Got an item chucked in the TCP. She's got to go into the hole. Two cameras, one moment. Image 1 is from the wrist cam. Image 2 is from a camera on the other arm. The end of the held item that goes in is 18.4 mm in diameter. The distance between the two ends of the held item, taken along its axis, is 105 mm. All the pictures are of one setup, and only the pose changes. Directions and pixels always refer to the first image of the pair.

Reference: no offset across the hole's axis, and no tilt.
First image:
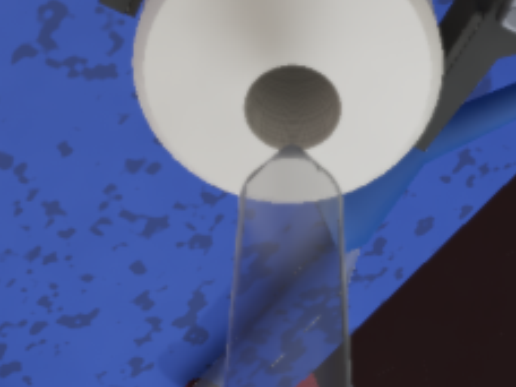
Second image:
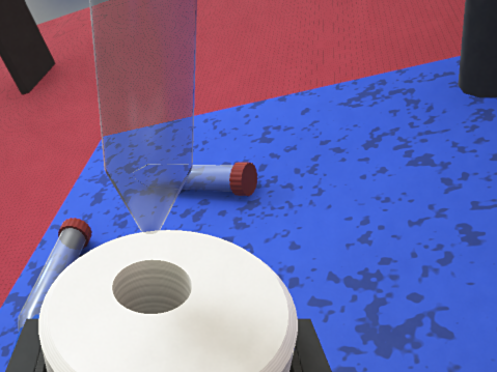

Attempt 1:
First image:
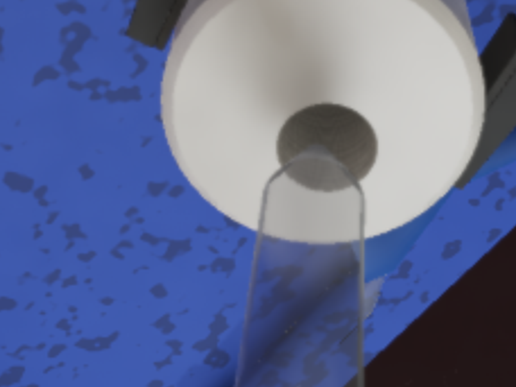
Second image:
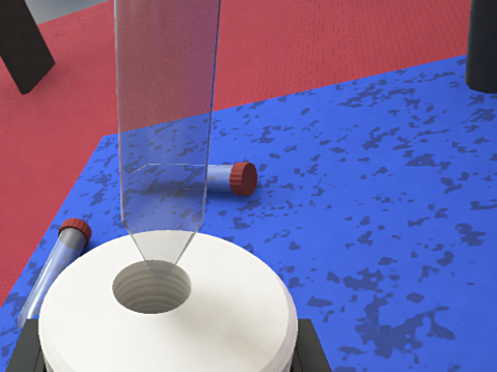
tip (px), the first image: [317, 154]
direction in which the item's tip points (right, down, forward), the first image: [0.06, -0.60, 0.80]

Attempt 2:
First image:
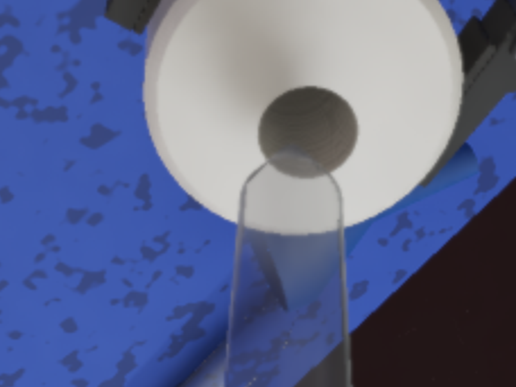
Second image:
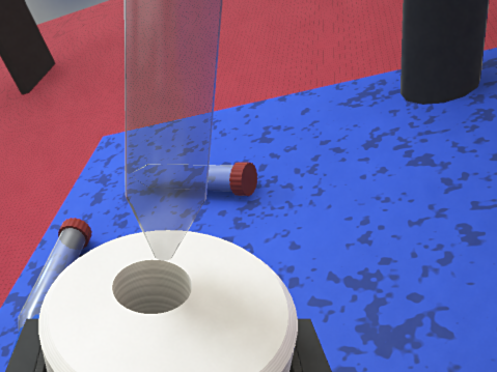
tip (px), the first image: [291, 154]
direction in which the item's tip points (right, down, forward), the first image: [0.01, -0.60, 0.80]
